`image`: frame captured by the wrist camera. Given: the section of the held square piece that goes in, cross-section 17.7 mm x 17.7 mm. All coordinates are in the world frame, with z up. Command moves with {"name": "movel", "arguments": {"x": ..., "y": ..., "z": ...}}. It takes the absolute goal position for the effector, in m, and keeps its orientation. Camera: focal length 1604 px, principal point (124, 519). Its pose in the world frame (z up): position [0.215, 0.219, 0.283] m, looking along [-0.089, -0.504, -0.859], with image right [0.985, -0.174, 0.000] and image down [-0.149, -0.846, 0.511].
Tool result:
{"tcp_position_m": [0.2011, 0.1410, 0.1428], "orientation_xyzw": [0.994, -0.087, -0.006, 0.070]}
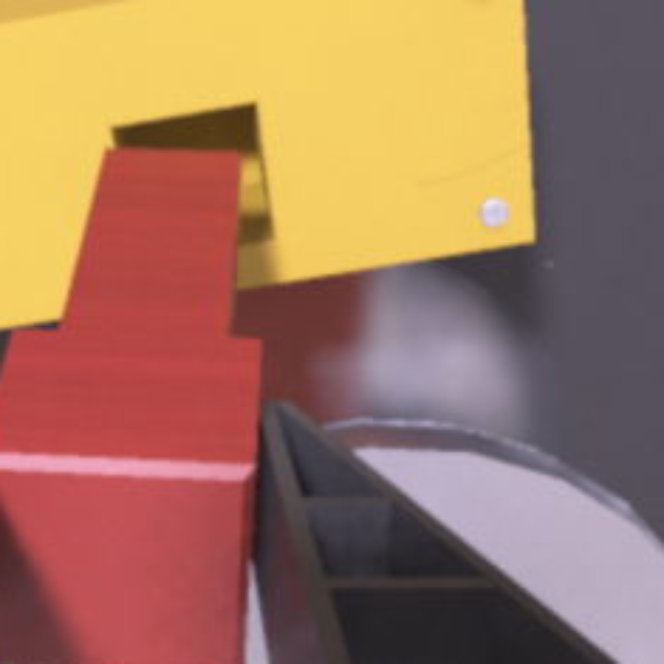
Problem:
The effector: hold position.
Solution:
{"name": "movel", "arguments": {"x": 0.2011, "y": 0.1410, "z": 0.1428}}
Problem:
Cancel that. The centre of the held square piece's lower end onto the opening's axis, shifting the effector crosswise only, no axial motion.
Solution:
{"name": "movel", "arguments": {"x": 0.2042, "y": 0.1390, "z": 0.1428}}
